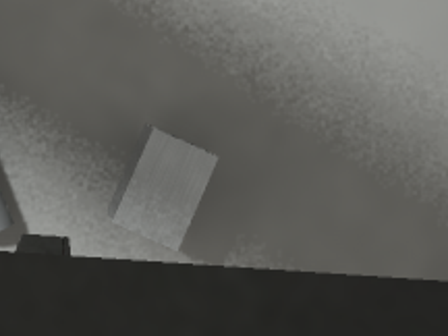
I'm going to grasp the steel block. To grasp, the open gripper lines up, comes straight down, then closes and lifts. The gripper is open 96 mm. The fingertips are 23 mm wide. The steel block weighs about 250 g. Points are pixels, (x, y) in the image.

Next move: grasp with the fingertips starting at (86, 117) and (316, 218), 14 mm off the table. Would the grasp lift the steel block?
Yes
